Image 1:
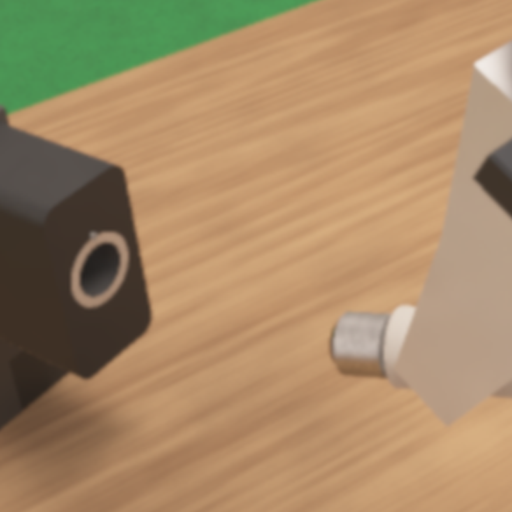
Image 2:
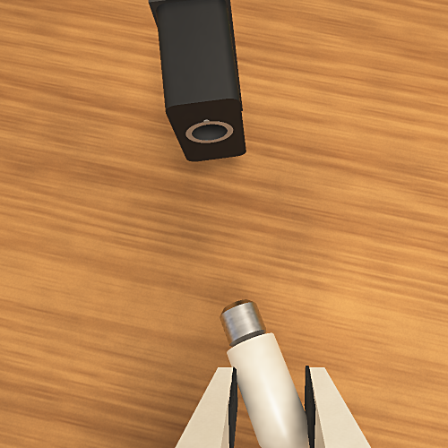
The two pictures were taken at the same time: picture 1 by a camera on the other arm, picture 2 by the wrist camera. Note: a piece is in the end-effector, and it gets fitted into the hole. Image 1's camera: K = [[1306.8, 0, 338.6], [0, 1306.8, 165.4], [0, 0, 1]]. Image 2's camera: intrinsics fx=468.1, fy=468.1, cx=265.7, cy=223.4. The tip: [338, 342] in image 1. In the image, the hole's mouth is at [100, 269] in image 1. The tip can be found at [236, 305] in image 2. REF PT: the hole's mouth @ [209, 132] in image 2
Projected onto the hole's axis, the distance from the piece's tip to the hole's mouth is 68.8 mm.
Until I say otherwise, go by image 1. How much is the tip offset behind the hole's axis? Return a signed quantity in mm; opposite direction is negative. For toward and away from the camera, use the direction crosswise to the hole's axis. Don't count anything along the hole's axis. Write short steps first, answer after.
Image 1: tip at [338, 342], hole at [100, 269]
Image 2: tip at [236, 305], hole at [209, 132]
Let g be the gap along the axis, d the offset away from image 1's camera, and s the offset downward in image 1
s ≈ -5.6 mm
In image 1 it looks 51.7 mm out along the axis: 0.78 g + 0.63 d + 0.01 s = 51.7
In image 2 it looks 2.0 mm across the axis (right is positive): 0.71 d - 0.7 s = 2.0
Solving: g = 68.5 mm, d = -2.7 mm
Answer: -2.7

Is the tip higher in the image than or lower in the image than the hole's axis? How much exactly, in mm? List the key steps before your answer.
Tip at [338, 342], hole at [100, 269]
Gap along the axis ≈ 68.8 mm
Pushed straight in, it lands at [103, 244]
Its miss has a component of 23.8 px toward the top of the picture
Scale that way ≈ 4.23 px/mm
Offset = 23.8 / 4.23 = 5.6 mm
Answer: 5.6 mm higher

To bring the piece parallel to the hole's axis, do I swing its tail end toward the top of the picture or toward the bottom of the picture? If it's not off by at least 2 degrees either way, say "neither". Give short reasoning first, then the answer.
Tip at [338, 342]
10 mm back along its center line: [382, 345]
If it were straight, that would be at [378, 359]
The difference has a component of 13.8 px toward the top of the picture
At about 4.86 px/mm, that's 13.8 / 4.86 = 2.8 mm
Its tail end leans asin(2.8 / 10) = 16° that way, so its tip points toward the bottom of the picture
Answer: down
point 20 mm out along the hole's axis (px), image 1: [162, 296]
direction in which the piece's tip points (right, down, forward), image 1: [-0.91, -0.01, 0.42]
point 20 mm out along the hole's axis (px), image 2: [215, 179]
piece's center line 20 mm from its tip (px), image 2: [256, 360]
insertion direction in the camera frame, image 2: [-0.14, -0.96, 0.25]
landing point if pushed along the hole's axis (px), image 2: [214, 125]

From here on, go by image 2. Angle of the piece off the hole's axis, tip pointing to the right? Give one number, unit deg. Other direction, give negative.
-13

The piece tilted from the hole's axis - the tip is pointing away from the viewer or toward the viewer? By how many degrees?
10 degrees away

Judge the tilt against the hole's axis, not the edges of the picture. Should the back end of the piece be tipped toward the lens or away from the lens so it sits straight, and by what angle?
Away from the lens, 10°
